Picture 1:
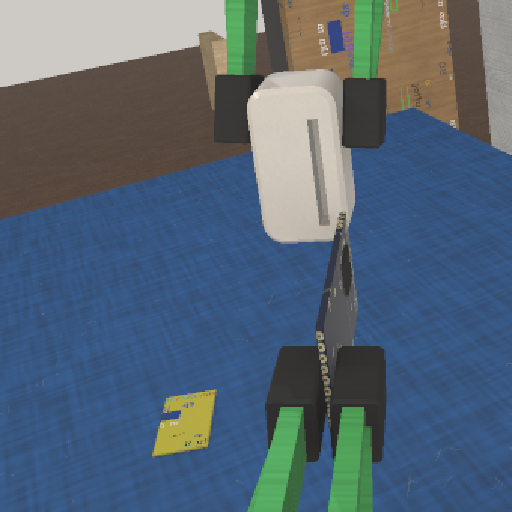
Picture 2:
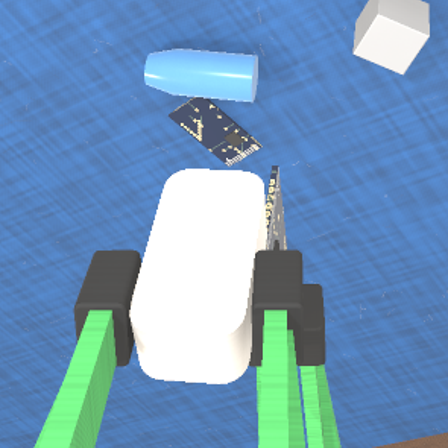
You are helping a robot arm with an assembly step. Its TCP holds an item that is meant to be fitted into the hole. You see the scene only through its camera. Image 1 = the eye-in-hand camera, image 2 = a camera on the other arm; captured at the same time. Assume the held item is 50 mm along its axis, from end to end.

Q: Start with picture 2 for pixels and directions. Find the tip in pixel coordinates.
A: [268, 207]
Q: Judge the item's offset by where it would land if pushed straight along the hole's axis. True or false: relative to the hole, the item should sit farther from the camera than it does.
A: False
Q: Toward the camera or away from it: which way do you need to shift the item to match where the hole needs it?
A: Toward
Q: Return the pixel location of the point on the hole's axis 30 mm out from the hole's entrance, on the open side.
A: [241, 371]
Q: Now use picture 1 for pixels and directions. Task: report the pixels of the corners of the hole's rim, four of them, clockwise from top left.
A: [306, 119], [317, 119], [330, 225], [319, 225]
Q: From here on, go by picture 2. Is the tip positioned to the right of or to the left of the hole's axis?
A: right
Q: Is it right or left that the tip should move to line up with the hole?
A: left
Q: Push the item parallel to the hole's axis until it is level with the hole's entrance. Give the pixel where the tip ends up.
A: [268, 206]
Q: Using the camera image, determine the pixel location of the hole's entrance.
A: [232, 289]
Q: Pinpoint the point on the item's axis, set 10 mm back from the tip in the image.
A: [272, 234]
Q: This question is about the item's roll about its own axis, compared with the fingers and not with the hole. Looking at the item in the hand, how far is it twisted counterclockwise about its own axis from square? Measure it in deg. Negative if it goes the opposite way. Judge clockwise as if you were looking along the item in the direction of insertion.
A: 4
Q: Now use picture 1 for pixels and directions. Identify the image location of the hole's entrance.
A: [318, 173]
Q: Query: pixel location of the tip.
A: [348, 260]
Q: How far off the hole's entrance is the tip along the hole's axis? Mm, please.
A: 0.4 mm
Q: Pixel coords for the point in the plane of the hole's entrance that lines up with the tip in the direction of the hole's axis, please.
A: [349, 259]
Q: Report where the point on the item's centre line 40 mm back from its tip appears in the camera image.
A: [332, 358]
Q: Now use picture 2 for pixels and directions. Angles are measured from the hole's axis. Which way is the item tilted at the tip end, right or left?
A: Left
